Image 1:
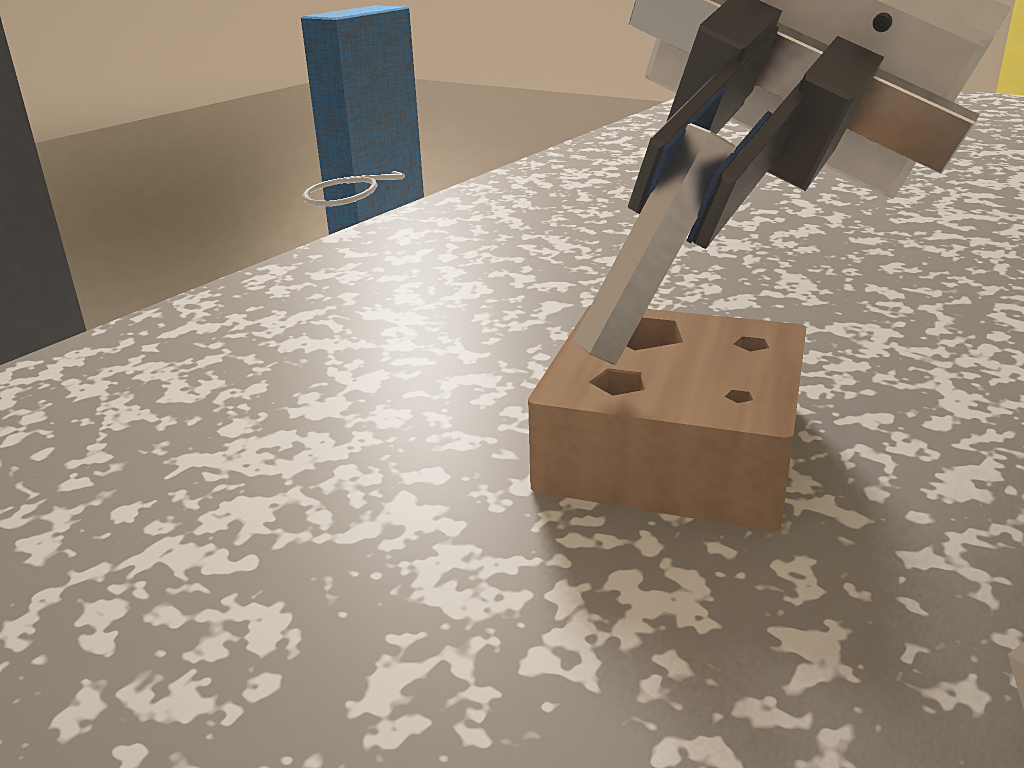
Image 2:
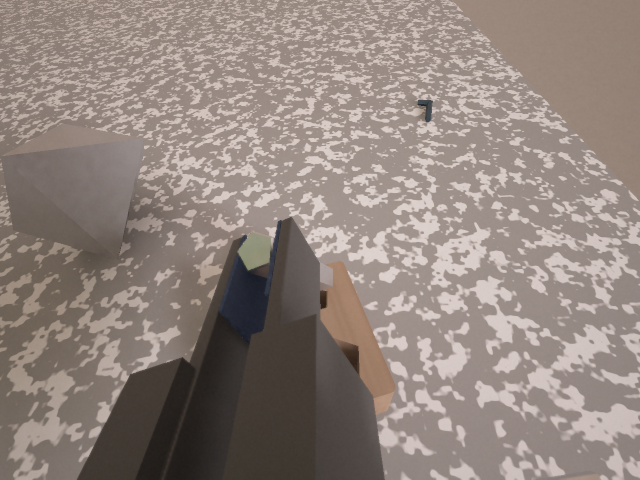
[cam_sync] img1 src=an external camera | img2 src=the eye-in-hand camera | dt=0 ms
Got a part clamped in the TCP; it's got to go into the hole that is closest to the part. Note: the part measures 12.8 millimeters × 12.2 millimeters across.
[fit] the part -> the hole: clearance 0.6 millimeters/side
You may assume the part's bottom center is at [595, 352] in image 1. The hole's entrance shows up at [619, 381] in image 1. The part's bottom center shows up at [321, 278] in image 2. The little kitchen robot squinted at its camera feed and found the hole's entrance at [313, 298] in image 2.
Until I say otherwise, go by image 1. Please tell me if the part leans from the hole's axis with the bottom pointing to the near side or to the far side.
near side
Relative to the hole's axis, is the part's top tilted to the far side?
yes
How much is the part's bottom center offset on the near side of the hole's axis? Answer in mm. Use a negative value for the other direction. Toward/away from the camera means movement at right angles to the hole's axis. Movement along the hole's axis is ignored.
2.4
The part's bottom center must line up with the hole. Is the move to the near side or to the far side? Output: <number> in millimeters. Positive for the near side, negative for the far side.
-2.4
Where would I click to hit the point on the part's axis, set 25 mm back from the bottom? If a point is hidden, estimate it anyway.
[643, 265]
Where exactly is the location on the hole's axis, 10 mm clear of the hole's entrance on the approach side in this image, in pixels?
[620, 346]
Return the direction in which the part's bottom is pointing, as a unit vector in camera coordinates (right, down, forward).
[-0.45, 0.86, 0.25]
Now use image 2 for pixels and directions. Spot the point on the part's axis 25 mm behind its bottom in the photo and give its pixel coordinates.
[300, 269]
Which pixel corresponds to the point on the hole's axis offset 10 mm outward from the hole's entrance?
[311, 286]
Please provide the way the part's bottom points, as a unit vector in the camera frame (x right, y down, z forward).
[0.34, 0.24, 0.91]
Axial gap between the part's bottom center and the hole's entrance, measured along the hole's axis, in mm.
9.3 mm
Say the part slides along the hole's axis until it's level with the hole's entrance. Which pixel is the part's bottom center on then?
[322, 289]
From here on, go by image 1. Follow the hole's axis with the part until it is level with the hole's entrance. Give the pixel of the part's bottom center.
[594, 385]
